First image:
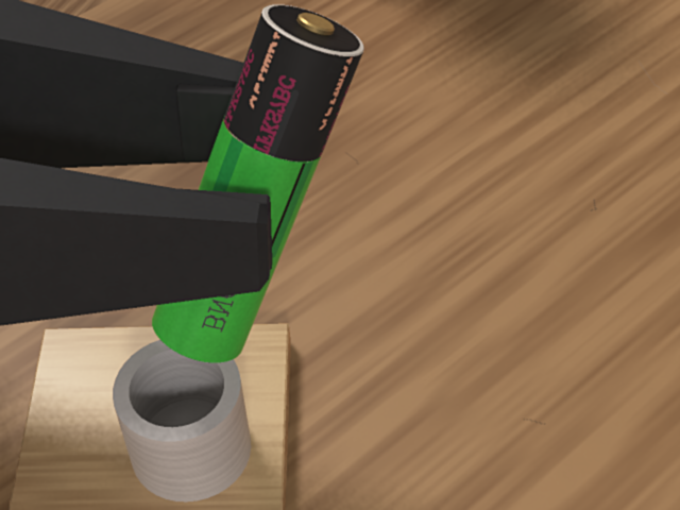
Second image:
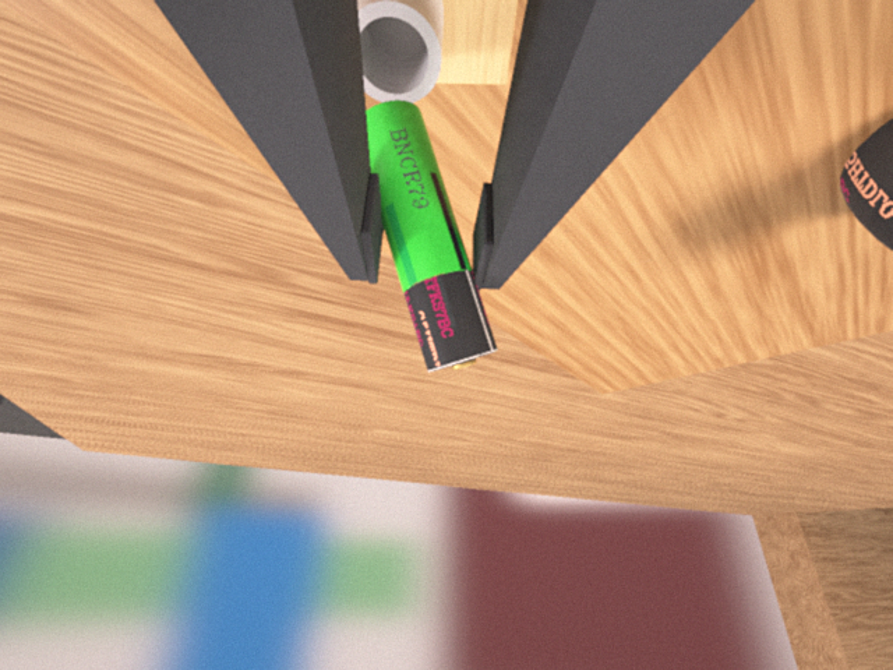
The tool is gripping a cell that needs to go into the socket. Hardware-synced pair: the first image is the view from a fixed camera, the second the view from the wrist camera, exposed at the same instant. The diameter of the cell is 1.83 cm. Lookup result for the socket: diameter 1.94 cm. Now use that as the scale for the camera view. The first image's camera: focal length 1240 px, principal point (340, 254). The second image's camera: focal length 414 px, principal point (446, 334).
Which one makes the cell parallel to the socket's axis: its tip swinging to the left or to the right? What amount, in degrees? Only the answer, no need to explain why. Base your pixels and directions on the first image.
27° right
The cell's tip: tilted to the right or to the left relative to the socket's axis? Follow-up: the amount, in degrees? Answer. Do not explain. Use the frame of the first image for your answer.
27° left
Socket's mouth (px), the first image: (176, 387)
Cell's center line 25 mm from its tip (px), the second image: (416, 212)
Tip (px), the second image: (387, 123)
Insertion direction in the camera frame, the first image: [0.04, 0.66, 0.75]
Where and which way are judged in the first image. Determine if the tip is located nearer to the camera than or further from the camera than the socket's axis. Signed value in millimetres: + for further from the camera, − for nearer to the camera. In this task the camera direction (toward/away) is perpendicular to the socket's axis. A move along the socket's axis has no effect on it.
-2.1
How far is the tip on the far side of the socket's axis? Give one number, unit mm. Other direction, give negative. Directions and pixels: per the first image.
-2.1
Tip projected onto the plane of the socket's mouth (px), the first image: (208, 388)
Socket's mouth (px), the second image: (392, 58)
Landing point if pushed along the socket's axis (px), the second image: (393, 82)
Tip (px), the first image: (197, 334)
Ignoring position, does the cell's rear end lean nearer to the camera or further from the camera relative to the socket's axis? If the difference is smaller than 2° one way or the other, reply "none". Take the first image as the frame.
Further
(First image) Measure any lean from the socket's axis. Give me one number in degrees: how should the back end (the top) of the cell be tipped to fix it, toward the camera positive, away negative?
+14°
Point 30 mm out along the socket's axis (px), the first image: (154, 292)
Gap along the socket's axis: 17.8 mm
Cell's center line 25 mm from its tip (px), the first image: (238, 225)
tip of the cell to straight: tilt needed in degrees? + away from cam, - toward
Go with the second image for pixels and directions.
+19°
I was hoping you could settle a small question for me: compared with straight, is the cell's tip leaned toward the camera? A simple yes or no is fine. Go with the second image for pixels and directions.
Yes
